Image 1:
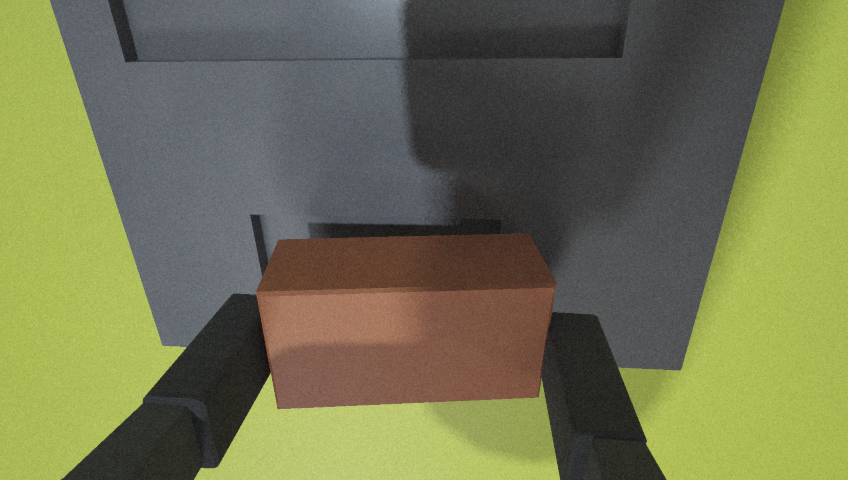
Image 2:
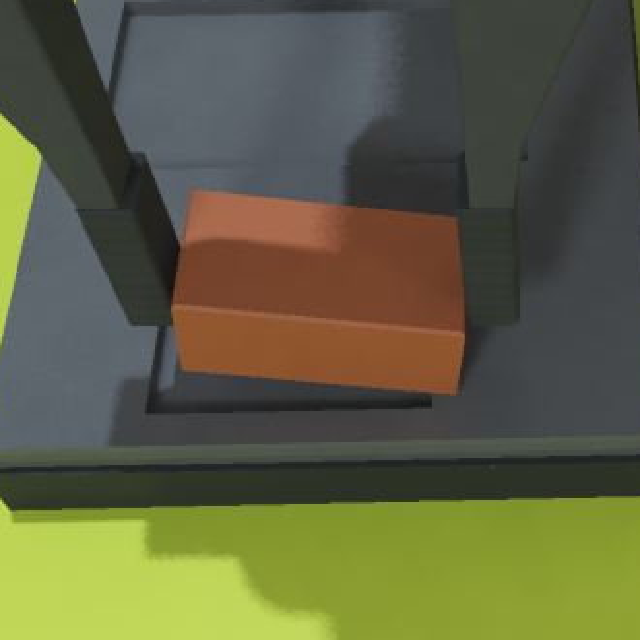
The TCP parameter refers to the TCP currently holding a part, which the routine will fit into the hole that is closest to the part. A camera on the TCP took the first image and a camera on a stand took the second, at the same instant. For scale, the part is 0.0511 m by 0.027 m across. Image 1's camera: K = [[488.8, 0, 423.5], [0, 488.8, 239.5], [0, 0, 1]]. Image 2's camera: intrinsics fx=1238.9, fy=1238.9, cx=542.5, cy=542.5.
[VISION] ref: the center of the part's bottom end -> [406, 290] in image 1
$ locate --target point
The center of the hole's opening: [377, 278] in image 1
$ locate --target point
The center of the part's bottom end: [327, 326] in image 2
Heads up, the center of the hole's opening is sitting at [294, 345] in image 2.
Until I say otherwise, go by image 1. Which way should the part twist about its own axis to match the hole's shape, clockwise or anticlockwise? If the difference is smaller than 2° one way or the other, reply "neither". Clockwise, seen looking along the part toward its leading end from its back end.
neither
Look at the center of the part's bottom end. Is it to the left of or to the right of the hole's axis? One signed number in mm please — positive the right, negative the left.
6.8
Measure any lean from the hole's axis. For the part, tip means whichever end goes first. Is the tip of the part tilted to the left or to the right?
The tip is tilted to the left.
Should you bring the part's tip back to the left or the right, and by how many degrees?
The right, 9°
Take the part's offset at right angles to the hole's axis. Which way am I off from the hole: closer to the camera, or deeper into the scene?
Closer to the camera.
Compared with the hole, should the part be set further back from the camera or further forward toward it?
Further back
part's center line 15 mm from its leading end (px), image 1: [408, 333]
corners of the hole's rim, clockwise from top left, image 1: [249, 214], [502, 219], [495, 338], [272, 328]
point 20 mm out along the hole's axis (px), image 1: [359, 332]
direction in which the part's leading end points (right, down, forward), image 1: [-0.06, -0.46, 0.88]
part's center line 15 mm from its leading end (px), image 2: [326, 278]
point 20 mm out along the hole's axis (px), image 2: [274, 280]
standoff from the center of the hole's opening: 5.2 mm
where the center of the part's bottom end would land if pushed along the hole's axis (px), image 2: [331, 342]
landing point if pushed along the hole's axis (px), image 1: [409, 277]
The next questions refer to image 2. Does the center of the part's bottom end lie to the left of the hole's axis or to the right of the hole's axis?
right
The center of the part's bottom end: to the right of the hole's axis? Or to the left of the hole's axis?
right
